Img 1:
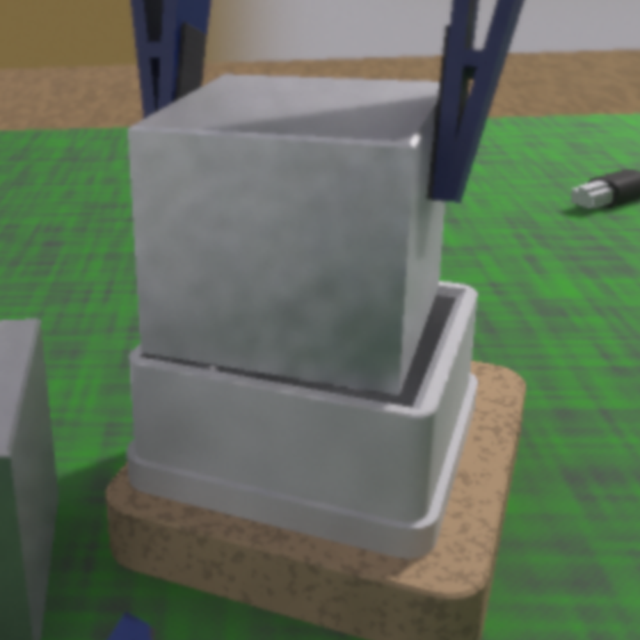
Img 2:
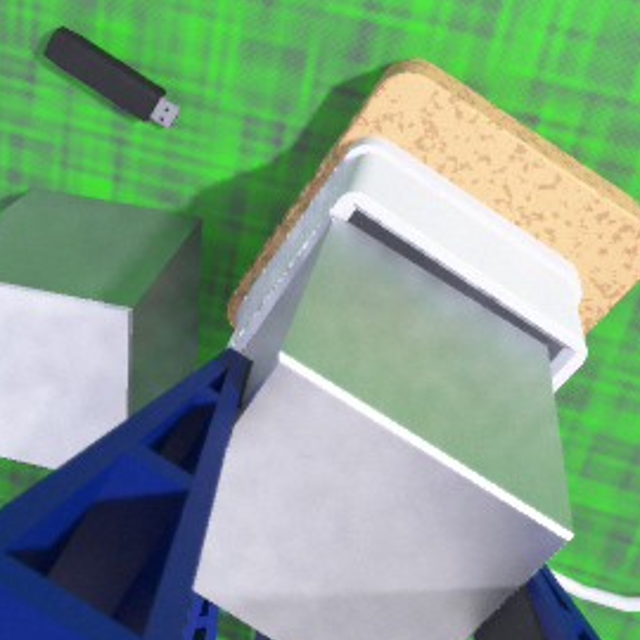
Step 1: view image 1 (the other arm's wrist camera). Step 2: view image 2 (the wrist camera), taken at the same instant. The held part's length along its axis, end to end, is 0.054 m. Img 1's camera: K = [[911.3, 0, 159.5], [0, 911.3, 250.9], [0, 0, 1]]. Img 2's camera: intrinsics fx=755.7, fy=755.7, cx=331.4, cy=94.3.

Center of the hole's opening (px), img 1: (312, 320)
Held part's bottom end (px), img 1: (298, 320)
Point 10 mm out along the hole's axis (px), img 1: (313, 283)
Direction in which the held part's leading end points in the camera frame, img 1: [0.04, 0.93, 0.37]
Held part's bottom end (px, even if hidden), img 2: (377, 362)
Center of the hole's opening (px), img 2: (389, 366)
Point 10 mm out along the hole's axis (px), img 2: (385, 392)
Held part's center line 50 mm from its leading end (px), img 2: (343, 531)
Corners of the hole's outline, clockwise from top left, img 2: (354, 212), (565, 353), (421, 502), (231, 377)
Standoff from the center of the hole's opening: 0.1 mm
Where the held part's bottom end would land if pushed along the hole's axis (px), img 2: (377, 362)
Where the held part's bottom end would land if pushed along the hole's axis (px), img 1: (298, 320)
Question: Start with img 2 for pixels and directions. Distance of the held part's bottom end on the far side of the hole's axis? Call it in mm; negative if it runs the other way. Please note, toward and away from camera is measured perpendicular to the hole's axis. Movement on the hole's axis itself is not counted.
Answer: -0.3
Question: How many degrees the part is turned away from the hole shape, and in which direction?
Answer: 2° counterclockwise
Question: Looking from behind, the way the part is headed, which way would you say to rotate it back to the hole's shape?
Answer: Clockwise.
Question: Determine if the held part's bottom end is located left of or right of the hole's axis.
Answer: Left
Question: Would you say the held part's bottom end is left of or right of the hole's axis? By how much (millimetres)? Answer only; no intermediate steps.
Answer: Left, 3.2 mm
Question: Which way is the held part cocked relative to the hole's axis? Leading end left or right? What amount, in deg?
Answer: 0°
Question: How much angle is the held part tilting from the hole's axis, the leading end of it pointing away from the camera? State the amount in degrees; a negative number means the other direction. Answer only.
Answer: 0
